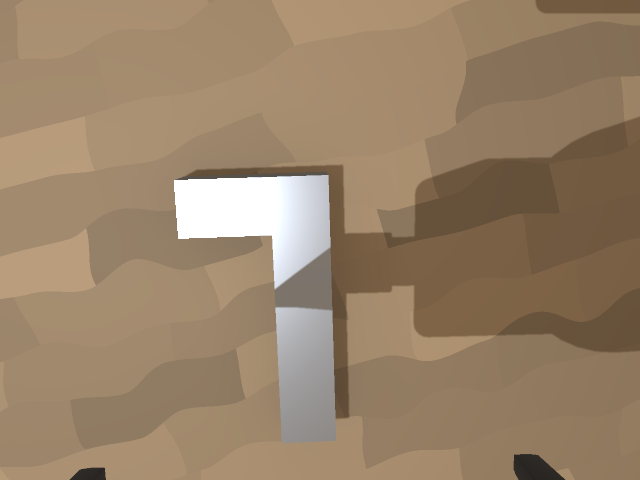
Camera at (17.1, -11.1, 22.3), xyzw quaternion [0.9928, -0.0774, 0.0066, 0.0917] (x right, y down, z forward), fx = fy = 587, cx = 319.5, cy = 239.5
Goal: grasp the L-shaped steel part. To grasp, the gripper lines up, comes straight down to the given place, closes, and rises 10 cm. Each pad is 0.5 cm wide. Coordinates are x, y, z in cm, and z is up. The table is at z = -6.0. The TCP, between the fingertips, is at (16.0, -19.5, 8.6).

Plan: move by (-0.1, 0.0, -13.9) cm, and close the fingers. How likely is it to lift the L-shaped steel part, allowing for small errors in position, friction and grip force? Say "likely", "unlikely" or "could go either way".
likely
